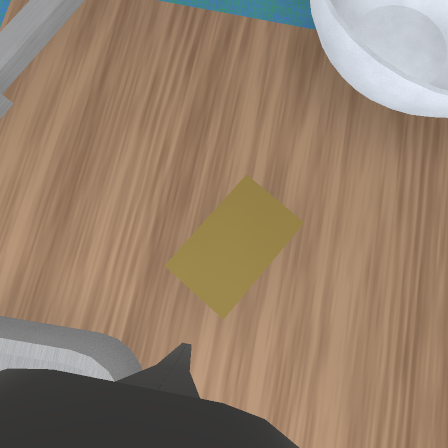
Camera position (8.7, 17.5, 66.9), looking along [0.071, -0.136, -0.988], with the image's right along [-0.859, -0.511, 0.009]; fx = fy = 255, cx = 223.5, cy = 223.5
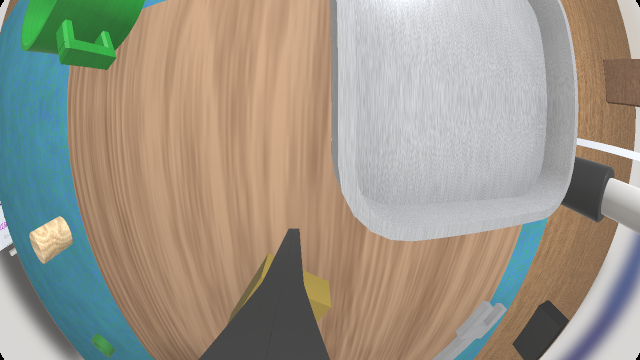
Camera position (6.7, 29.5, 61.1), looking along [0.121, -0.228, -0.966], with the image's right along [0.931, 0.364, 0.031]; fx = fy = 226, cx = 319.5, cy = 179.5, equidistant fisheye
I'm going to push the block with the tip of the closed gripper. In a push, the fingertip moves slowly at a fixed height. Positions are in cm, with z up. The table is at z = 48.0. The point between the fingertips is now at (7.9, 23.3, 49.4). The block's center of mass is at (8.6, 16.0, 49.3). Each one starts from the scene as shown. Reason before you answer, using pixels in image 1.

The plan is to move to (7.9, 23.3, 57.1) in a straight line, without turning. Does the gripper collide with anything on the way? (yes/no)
Path of the gripper's tip: (186, 348) to (156, 420)
Height above the table: 1.4 cm to 9.1 cm
Nothing is in the way.
Answer: no

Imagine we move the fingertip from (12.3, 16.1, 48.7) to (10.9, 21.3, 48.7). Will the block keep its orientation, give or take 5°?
Center of mass: (234, 245)
Path: (188, 221) to (166, 294)
Looking along the push, its line passes 3.6 cm right of the center of mass.
Pushing on the right turns it counterclockwise.
Answer: No.

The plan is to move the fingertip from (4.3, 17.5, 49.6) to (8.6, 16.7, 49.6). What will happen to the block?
Center of mass: (234, 245)
Path: (279, 298) to (229, 253)
Looking along the push, its line passes 0.7 cm left of the center of mass.
Pushing on the left turns it clockwise.
Answer: It slides, and turns clockwise by about 15° (seen from above).

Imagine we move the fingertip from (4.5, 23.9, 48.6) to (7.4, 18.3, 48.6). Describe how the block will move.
Center of mass: (234, 245)
Path: (226, 379) to (231, 283)
Looking along the push, its line passes 0.1 cm left of the center of mass.
The fingertip meets that side 52° from head-on, so it slides along it, and the force ends up left of the center of mass.
That turns it clockwise.
Answer: It slides, and turns clockwise by about 15° (seen from above).

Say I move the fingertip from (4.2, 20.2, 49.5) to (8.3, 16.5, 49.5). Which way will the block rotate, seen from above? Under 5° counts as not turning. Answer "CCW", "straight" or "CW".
Center of mass: (234, 245)
Path: (259, 336) to (234, 254)
Looking along the push, its line passes 0.2 cm left of the center of mass.
The fingertip meets that side 32° from head-on, so it slides along it, and the force ends up left of the center of mass.
That turns it clockwise.
Answer: CW

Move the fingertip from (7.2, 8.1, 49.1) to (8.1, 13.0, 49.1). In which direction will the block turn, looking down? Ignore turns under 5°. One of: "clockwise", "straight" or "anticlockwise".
Center of mass: (234, 245)
Path: (304, 163) to (262, 212)
The line of the push goes through the center of mass.
That leaves almost no lever to turn it.
Answer: straight
